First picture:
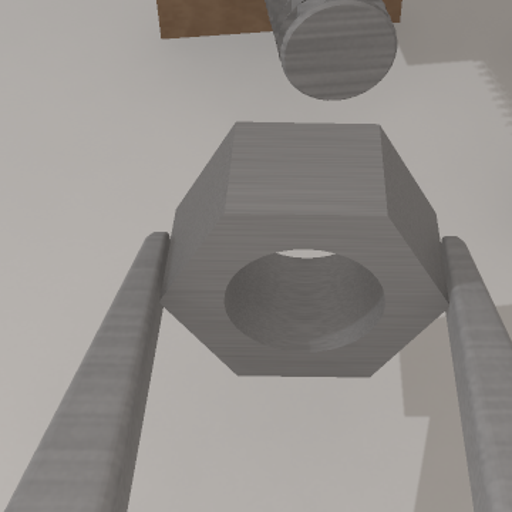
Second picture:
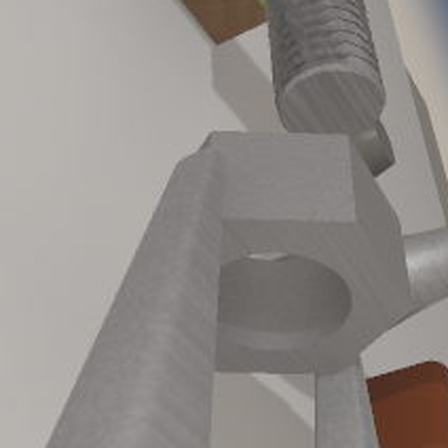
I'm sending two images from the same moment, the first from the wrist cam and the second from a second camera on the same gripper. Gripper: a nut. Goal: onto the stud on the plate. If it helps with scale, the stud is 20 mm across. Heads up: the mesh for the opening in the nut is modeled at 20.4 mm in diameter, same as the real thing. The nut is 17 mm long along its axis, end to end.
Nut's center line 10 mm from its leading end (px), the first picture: [305, 262]
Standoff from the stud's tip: 26 mm
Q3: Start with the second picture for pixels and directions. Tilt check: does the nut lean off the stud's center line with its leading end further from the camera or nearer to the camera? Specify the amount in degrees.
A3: 8.8 degrees further
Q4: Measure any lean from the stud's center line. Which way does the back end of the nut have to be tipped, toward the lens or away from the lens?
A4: Away from the lens
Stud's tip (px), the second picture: [331, 108]
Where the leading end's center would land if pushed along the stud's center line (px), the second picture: [265, 92]
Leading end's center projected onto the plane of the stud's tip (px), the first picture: [281, 99]
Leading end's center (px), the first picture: [306, 209]
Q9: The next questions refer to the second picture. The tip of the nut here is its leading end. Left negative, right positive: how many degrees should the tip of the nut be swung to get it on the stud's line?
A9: -3.8°
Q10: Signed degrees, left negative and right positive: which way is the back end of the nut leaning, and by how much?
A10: -3.8°
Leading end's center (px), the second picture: [276, 215]
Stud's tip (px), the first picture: [340, 54]
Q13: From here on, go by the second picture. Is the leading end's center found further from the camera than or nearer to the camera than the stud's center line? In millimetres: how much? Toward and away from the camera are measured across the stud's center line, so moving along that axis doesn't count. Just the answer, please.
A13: 6 mm nearer
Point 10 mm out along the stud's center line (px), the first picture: [352, 90]
